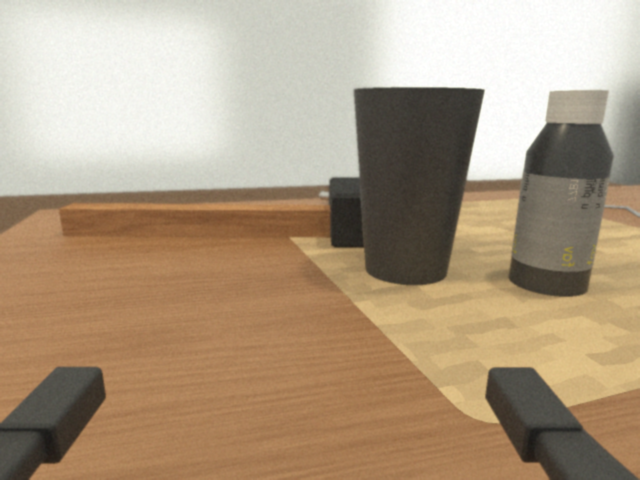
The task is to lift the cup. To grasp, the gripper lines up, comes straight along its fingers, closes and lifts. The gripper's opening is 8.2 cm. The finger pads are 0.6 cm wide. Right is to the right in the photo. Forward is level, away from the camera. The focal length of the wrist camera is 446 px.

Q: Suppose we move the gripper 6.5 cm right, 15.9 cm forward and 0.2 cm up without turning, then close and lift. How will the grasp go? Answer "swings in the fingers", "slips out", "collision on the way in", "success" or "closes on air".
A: slips out
